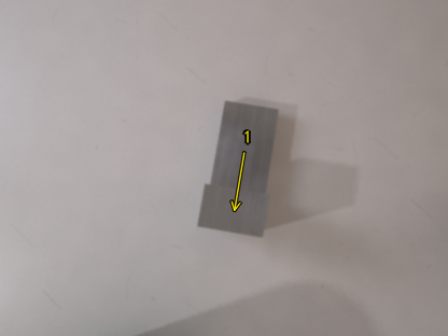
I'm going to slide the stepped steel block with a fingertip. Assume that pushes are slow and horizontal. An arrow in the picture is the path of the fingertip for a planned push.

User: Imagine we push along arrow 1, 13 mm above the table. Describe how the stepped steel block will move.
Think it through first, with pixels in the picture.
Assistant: The push goes from (244, 152) to (234, 210).
In the picture, it goes mostly down.
The center of mass is at (238, 185).
The push's line passes through the center of mass.
Pushing down, through the center of mass, slides it with almost no turn.
Answer: It slides along with almost no turn.
